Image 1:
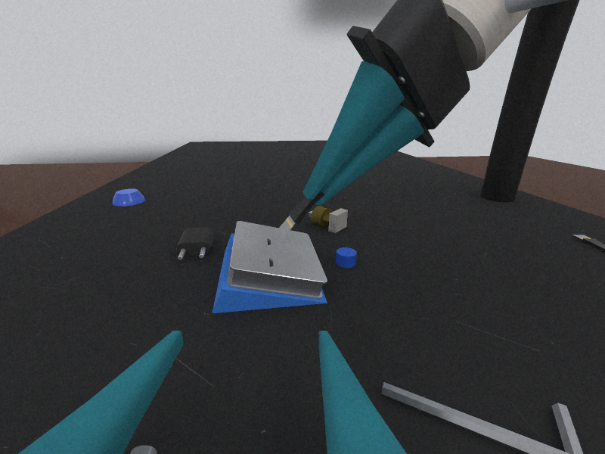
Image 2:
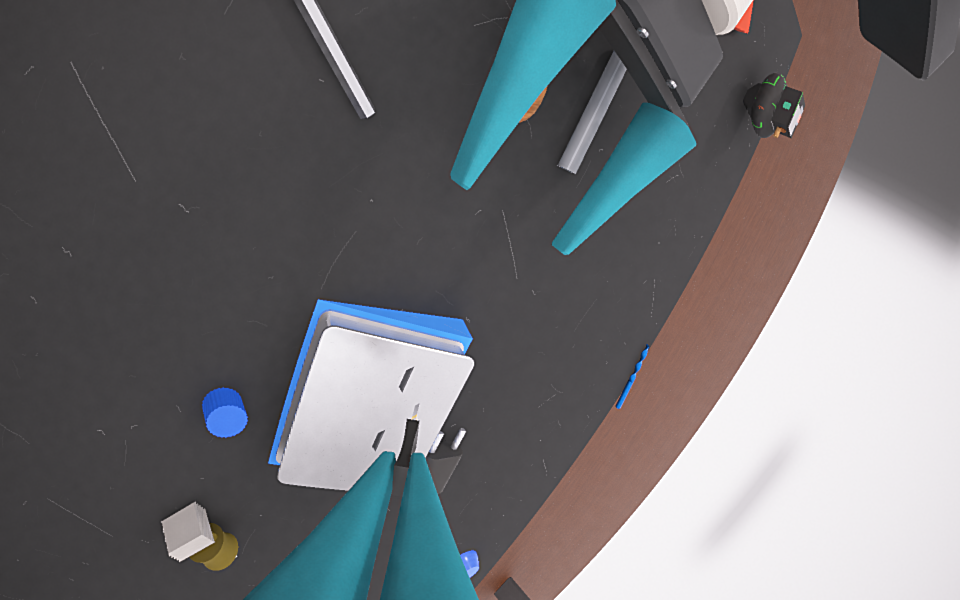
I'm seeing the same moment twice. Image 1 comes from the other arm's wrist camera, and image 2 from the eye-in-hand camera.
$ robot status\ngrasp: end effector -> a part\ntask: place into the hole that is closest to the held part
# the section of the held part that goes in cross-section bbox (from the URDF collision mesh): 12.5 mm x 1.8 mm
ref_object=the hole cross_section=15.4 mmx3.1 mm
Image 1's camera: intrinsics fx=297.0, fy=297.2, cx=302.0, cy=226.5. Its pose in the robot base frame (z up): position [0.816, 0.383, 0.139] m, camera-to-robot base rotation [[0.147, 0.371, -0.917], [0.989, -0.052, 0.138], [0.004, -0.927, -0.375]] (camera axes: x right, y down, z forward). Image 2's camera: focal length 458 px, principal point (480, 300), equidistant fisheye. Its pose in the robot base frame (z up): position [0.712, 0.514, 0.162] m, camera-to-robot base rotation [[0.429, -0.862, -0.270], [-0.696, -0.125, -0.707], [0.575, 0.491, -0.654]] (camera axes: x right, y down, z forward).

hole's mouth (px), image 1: (271, 262)
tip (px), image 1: (281, 233)
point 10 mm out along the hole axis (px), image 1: (274, 251)
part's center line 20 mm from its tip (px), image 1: (298, 213)
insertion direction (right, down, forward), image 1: [-0.25, 0.91, 0.33]
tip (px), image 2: (416, 414)
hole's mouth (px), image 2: (405, 379)
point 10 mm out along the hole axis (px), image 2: (411, 392)
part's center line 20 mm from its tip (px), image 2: (409, 442)
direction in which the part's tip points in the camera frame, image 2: [0.00, -0.29, 0.96]
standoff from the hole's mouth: 25 mm
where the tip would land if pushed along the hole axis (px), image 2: (400, 379)
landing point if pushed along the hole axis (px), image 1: (274, 262)

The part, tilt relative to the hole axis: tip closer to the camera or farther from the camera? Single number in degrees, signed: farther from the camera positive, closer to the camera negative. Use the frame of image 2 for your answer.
17

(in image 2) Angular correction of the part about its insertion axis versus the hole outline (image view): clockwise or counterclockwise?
clockwise

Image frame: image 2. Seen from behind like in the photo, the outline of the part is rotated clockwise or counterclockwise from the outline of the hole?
counterclockwise

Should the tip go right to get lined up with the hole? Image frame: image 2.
yes

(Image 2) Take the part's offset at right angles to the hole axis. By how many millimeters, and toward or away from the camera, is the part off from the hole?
1 mm toward the camera.

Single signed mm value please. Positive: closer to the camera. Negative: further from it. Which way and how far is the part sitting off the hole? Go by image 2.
1

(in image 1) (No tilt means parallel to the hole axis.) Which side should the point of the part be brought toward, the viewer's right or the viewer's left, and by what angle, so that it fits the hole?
The viewer's right, 25°

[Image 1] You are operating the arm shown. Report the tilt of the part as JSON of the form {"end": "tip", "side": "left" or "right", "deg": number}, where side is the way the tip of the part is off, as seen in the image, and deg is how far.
{"end": "tip", "side": "left", "deg": 25}

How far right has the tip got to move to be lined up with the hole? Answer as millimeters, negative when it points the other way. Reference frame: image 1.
-2

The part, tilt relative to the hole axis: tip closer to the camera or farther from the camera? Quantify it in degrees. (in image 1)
4° closer
